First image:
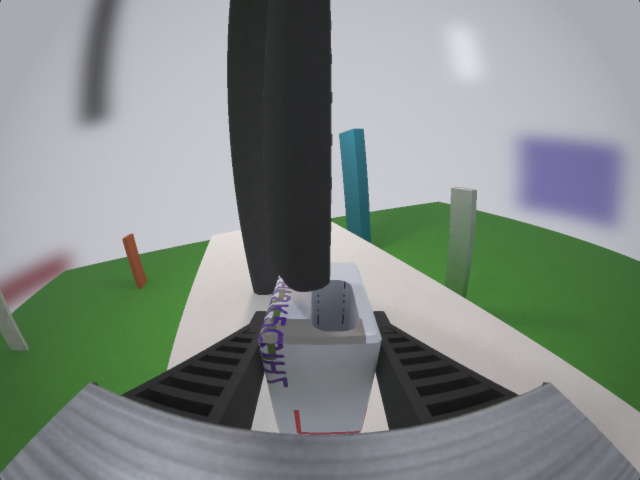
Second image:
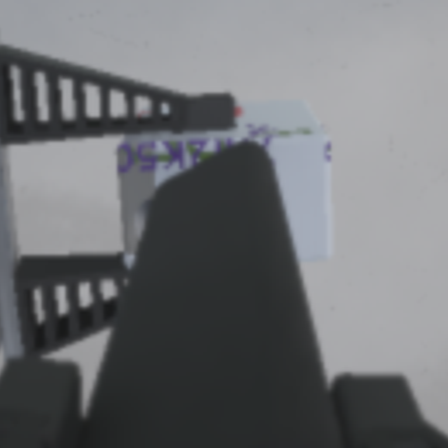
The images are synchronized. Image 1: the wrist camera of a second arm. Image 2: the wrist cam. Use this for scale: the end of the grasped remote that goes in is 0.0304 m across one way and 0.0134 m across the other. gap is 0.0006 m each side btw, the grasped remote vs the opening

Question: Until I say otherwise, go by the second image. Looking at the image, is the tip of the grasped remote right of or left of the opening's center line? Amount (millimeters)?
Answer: Right, 3.4 mm
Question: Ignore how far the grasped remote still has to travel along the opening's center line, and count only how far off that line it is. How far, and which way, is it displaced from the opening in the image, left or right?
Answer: 3.4 mm right
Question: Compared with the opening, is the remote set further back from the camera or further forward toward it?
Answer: Further forward
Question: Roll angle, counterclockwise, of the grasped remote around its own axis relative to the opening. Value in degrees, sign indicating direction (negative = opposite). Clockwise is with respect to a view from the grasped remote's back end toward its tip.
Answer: 26
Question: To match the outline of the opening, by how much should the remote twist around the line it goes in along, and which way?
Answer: Clockwise, 26°.
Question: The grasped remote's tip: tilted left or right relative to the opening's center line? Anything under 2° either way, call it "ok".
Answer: ok
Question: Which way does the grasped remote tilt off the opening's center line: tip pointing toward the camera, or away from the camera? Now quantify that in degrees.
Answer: 0°
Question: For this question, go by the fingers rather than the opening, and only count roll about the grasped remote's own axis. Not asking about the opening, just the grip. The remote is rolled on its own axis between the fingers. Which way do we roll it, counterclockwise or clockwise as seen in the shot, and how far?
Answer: Clockwise, 31°
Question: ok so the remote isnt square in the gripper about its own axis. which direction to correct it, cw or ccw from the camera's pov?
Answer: cw
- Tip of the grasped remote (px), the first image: [296, 271]
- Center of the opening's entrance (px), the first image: [333, 301]
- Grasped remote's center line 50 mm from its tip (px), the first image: [293, 112]
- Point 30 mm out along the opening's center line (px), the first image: [335, 209]
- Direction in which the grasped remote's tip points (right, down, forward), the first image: [0.00, 0.95, 0.30]
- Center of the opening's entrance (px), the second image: [196, 223]
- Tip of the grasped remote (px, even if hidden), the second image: [213, 184]
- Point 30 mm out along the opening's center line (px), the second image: [192, 262]
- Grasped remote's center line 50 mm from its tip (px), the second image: [210, 250]
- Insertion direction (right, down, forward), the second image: [0.02, -0.15, 0.99]
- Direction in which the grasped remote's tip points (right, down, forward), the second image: [0.02, -0.15, 0.99]
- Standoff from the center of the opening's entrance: 8.5 mm
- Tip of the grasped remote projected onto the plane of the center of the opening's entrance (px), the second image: [214, 175]
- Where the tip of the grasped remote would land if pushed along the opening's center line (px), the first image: [297, 293]
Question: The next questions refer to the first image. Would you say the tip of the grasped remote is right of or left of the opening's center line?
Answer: Left
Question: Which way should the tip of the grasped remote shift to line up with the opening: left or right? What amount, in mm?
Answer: Right, 12.0 mm
